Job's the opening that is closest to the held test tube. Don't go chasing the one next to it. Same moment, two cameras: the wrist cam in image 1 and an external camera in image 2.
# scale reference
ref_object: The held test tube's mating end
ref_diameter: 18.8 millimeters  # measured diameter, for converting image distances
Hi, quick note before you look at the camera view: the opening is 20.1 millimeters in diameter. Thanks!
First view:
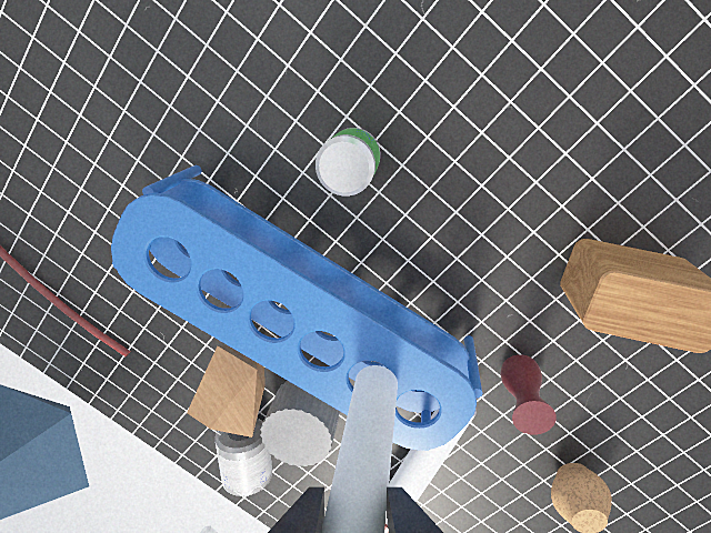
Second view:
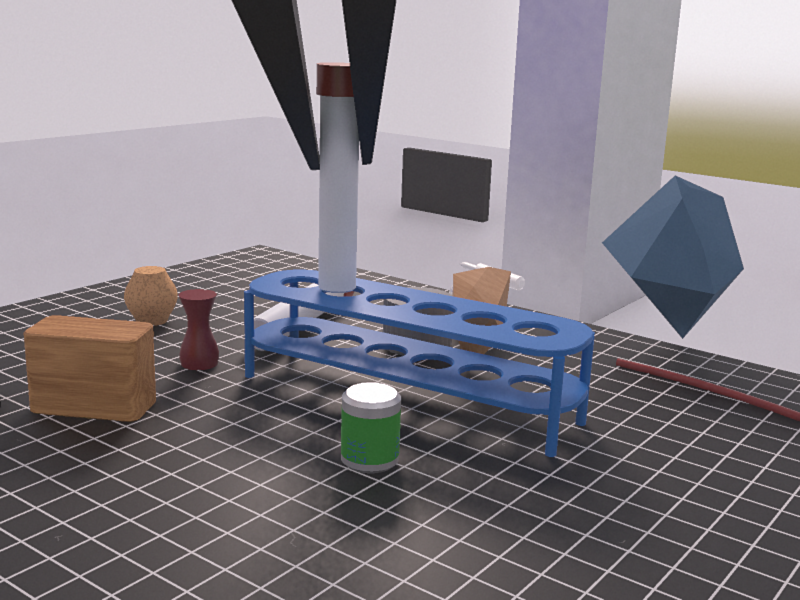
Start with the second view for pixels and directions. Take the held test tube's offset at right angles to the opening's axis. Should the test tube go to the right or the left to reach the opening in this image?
The right
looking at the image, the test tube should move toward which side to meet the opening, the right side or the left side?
the right side
